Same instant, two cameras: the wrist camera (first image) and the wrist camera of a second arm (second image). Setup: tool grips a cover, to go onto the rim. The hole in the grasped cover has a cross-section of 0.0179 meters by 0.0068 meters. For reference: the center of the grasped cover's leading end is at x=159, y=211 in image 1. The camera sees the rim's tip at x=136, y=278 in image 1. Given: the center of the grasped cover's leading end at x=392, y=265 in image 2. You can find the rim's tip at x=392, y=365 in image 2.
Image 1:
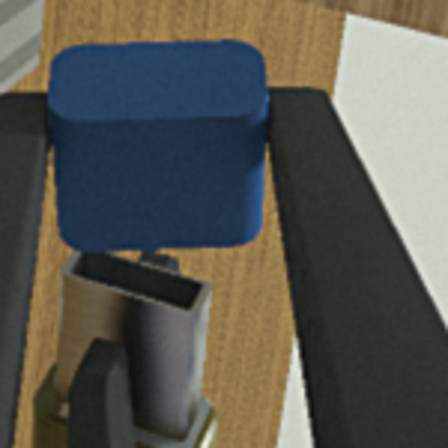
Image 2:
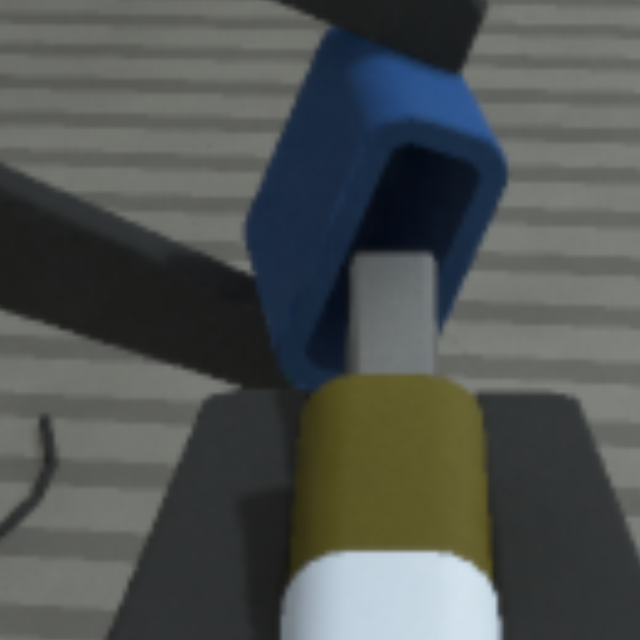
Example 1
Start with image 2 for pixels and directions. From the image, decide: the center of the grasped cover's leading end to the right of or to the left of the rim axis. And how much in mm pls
0.1 mm left
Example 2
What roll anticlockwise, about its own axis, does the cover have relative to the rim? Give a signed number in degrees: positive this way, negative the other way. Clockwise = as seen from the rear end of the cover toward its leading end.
22
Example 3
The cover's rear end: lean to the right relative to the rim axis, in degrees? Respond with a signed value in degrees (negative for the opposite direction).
-10
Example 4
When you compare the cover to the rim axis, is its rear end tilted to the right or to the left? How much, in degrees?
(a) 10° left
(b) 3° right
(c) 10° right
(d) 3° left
a
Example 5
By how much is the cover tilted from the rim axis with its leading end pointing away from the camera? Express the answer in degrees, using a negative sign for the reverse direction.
-1
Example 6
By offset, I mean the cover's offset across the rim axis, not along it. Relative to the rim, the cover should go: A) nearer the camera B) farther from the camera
B
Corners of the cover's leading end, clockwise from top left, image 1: x=59, y=176, x=256, y=169, x=265, y=247, x=57, y=255
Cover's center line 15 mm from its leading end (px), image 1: x=158, y=114
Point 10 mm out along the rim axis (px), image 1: x=142, y=208
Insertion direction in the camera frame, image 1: [-0.08, 0.89, 0.45]
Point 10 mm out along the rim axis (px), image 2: x=392, y=293
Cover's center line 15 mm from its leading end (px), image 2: x=358, y=177
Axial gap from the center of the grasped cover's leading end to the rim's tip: 10.4 mm
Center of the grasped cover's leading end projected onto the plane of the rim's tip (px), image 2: x=391, y=338
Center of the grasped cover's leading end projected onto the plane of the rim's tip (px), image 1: x=153, y=284
